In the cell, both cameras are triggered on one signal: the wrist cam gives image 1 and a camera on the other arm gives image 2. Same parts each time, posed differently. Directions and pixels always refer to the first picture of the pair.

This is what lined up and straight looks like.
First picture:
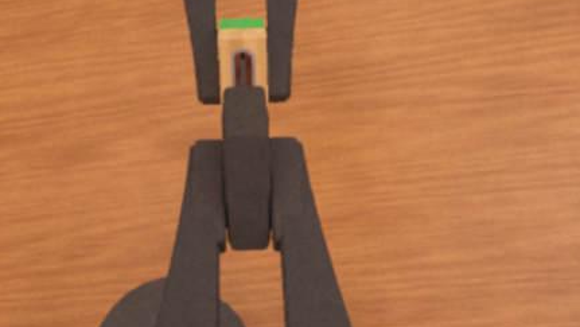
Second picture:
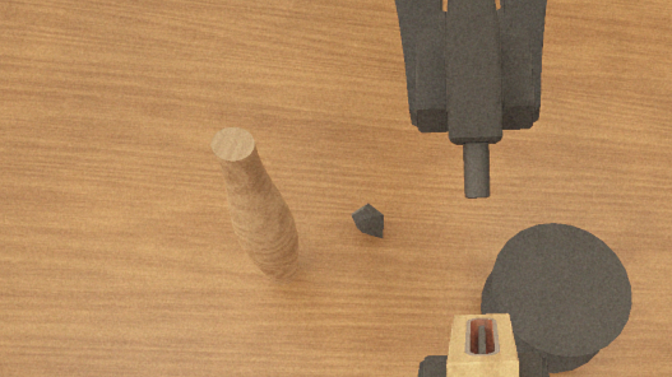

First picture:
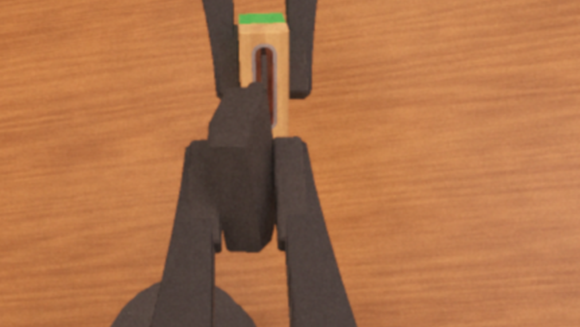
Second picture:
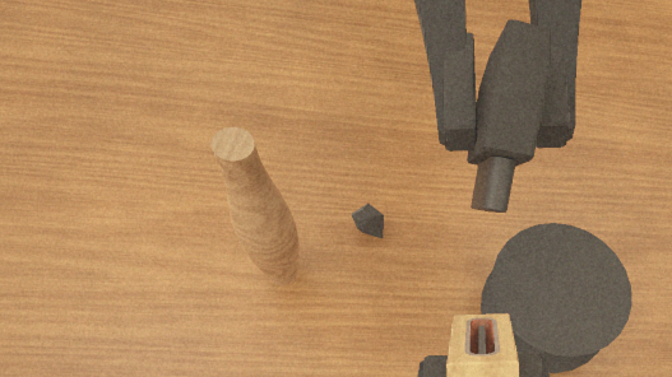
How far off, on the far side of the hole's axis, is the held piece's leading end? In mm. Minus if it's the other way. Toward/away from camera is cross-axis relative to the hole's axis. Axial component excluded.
0.5

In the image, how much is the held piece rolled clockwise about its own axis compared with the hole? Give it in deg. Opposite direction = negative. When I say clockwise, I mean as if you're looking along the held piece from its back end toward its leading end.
-6.3

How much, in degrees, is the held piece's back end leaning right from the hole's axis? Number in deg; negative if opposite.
-12.7
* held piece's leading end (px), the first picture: (262, 126)

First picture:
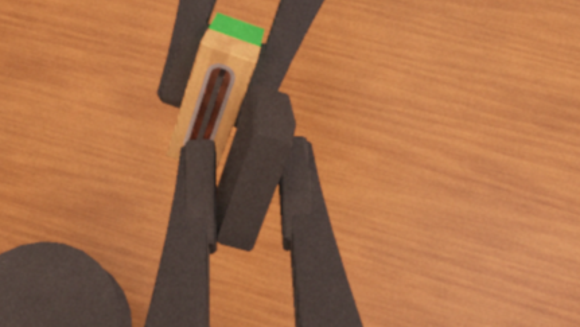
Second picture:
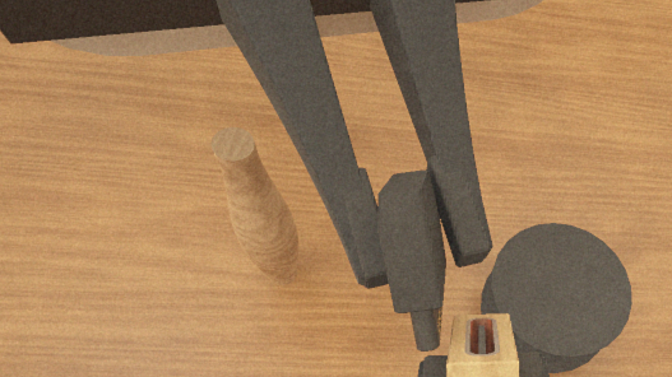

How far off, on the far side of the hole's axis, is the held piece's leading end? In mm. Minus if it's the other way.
1.1

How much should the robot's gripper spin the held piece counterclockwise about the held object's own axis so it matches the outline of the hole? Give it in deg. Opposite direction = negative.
-1.0

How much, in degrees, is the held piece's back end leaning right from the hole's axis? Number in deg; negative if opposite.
5.4
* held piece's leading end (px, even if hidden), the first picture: (249, 131)
